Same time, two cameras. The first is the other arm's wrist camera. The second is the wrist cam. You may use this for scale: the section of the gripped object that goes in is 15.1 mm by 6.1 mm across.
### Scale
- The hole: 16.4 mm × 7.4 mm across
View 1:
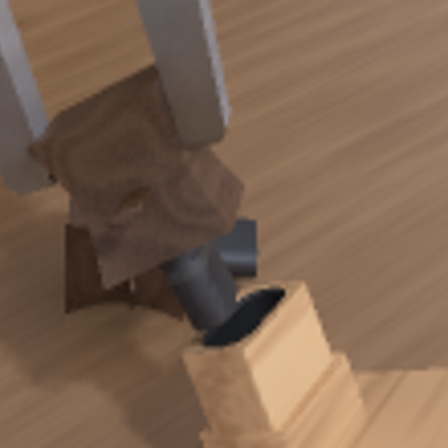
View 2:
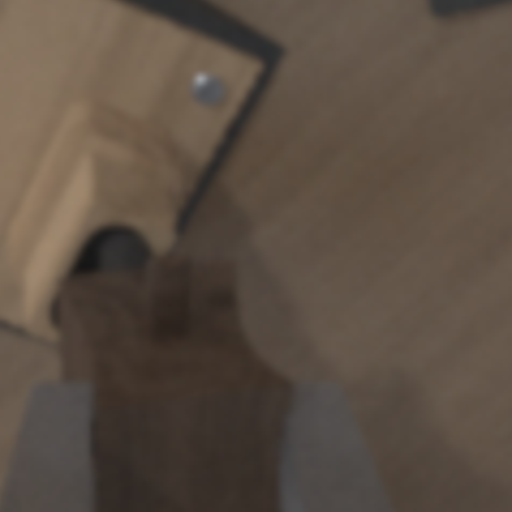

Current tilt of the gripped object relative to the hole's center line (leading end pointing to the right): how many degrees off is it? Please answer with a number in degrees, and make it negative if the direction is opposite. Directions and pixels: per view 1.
7
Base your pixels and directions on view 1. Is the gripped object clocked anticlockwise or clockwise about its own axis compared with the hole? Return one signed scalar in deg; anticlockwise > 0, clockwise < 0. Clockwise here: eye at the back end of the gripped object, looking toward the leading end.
25
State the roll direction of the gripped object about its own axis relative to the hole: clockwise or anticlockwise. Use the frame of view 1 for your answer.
Anticlockwise
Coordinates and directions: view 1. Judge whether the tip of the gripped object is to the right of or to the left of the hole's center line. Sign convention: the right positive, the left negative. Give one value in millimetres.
-3.2
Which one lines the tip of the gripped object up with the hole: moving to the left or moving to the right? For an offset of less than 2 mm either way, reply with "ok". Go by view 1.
Right
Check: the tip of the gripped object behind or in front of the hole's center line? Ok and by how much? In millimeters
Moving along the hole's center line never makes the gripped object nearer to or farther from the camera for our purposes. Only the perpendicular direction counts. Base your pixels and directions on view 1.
In front, 1.3 mm
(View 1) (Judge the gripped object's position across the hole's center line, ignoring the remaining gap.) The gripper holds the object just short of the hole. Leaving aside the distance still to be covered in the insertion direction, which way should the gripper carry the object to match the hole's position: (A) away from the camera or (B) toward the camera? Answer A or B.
A
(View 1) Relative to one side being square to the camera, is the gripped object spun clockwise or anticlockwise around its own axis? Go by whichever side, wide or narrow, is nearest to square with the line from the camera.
Clockwise
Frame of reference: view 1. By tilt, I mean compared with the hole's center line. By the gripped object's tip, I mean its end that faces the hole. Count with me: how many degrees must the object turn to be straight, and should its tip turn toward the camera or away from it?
5 degrees, away from the camera.
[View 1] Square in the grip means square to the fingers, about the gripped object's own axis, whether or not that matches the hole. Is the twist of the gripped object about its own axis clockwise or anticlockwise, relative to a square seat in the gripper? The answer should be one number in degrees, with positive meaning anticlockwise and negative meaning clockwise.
0
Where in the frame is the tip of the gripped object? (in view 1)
(217, 310)
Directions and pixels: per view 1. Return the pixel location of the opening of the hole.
(243, 317)
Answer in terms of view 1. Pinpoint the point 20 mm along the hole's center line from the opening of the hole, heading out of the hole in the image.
(196, 193)
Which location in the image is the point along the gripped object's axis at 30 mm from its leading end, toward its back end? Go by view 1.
(118, 127)
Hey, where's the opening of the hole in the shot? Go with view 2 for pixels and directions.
(99, 283)
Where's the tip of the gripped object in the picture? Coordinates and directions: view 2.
(124, 282)
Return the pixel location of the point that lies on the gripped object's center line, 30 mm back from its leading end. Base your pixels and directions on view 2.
(181, 448)
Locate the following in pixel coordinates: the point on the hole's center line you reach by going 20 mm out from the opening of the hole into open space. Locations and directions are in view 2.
(108, 380)
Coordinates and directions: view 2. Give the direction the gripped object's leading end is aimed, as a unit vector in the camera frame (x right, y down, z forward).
[-0.21, -0.58, 0.79]
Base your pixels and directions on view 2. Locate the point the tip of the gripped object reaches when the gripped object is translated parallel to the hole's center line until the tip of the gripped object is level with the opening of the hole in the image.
(122, 269)
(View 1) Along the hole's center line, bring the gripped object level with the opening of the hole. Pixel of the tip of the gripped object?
(224, 328)
